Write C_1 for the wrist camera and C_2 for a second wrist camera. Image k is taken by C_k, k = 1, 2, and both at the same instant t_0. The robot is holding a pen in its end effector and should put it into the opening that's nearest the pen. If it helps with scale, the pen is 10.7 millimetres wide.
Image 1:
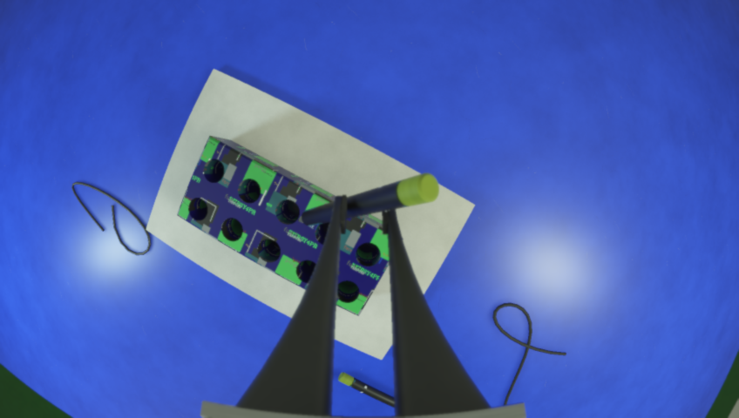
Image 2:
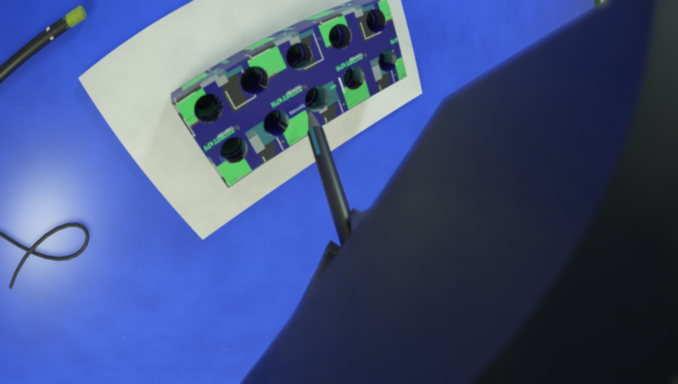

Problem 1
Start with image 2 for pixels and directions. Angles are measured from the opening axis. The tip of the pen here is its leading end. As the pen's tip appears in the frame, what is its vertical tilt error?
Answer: Tip tilted up
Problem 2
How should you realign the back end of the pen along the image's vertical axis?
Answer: Tilt it up
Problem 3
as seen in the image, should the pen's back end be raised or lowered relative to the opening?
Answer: it should be raised.
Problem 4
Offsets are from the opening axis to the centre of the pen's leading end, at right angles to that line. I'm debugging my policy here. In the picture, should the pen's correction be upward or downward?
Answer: Upward
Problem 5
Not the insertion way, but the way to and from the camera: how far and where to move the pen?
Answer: 6.6 mm farther from the camera
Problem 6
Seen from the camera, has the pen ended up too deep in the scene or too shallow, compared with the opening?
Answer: Too shallow
